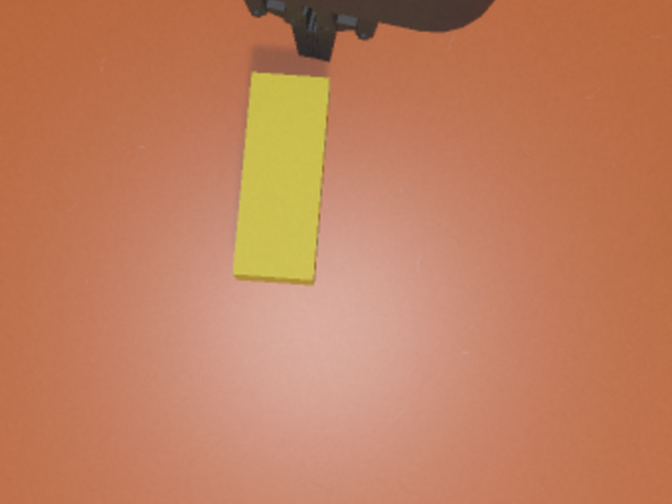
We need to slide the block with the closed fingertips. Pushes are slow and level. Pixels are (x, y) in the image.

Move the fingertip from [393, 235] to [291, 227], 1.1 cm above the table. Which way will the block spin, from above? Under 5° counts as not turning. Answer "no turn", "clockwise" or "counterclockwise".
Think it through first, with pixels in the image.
In the image, it goes mostly left.
The center of mass is at [283, 179].
The push's line passes below the center of mass.
Pushing left, below the center of mass, turns it clockwise.
Answer: clockwise
